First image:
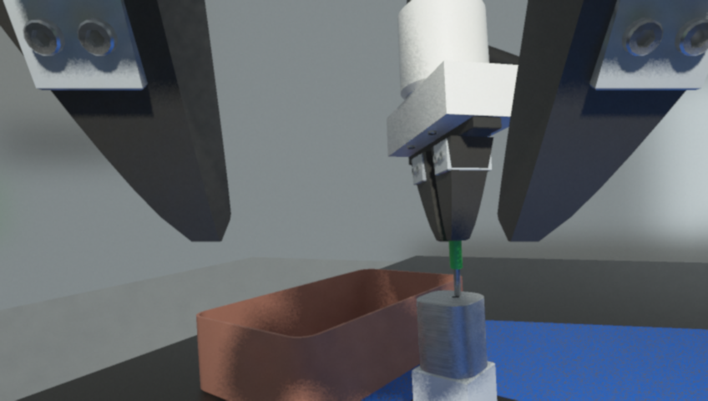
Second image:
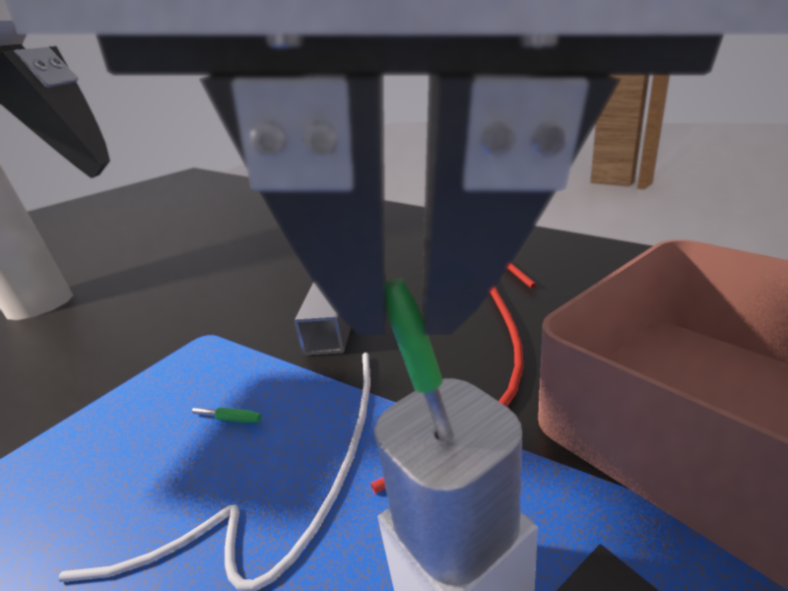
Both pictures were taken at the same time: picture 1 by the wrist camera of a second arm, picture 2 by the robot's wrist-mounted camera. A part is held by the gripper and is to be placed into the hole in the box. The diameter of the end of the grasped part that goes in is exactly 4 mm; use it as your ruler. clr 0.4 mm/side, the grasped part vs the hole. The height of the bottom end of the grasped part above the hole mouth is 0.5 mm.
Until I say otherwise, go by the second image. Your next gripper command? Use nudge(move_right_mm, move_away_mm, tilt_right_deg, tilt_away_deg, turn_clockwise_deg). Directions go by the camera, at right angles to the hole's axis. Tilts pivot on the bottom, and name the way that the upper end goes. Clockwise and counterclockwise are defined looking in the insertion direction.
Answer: nudge(-1.0, 1.9, 11, -5, 0)
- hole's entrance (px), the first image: [455, 297]
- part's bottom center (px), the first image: [457, 295]
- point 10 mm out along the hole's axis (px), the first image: [454, 280]
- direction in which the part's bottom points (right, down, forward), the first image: [0.10, 0.97, 0.22]
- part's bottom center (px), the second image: [447, 438]
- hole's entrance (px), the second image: [443, 434]
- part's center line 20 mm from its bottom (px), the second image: [425, 376]
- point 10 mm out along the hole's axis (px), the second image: [440, 406]
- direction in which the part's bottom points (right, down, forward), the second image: [0.31, 0.87, 0.38]
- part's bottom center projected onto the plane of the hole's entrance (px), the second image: [447, 439]
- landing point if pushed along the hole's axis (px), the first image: [457, 296]
